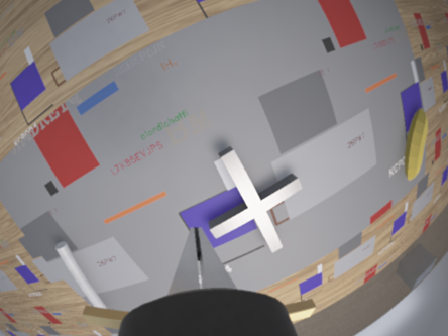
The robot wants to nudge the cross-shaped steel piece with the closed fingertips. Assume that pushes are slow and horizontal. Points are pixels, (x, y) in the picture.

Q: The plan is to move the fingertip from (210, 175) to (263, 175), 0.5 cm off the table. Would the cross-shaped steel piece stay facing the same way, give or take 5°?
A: No
